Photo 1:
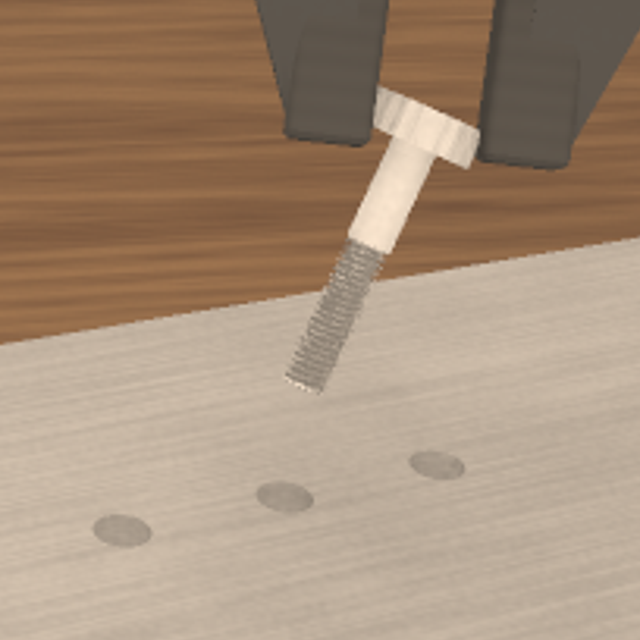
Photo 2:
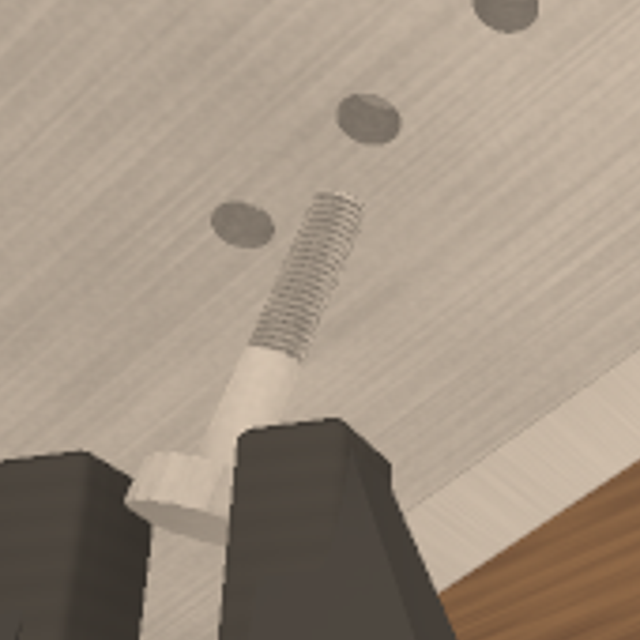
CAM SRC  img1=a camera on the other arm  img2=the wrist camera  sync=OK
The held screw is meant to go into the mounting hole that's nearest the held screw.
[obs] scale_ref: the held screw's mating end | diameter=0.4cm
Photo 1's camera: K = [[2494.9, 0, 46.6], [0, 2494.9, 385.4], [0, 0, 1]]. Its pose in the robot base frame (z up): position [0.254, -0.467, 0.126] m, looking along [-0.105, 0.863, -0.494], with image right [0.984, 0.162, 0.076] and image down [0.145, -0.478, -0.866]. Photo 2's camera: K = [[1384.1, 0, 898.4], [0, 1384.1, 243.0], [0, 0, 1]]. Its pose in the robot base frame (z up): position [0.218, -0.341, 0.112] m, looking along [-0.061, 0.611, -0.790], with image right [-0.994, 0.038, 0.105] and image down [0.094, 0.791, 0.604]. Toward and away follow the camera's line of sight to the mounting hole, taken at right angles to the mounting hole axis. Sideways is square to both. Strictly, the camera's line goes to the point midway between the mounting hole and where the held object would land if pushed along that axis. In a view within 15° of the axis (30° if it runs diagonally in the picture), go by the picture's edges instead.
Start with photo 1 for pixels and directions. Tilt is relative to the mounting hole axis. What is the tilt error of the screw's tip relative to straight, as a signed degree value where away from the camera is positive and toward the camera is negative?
-23°

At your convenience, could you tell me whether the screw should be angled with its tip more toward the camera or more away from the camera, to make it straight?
Away

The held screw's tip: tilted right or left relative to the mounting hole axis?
Left

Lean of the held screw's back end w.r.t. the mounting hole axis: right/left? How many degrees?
Right, 17°

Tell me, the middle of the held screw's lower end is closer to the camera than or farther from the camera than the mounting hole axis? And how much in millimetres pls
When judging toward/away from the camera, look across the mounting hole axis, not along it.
Farther, 0.6 mm

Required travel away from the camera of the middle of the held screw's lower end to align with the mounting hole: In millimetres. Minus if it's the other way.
-0.6
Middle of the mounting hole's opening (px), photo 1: (284, 497)
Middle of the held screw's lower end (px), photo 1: (302, 386)
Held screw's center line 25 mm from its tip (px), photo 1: (429, 113)
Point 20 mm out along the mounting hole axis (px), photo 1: (314, 291)
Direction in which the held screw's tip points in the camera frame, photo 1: [-0.41, 0.90, 0.14]
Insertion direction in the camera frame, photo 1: [-0.08, 0.87, 0.49]
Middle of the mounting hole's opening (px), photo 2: (368, 119)
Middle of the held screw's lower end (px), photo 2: (341, 203)
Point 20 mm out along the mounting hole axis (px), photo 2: (312, 273)
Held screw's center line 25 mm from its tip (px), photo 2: (201, 520)
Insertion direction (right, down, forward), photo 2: [-0.11, -0.60, 0.79]
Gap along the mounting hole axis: 10.7 mm
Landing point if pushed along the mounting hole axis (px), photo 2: (369, 126)
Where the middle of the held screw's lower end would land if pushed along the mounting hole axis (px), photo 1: (286, 493)
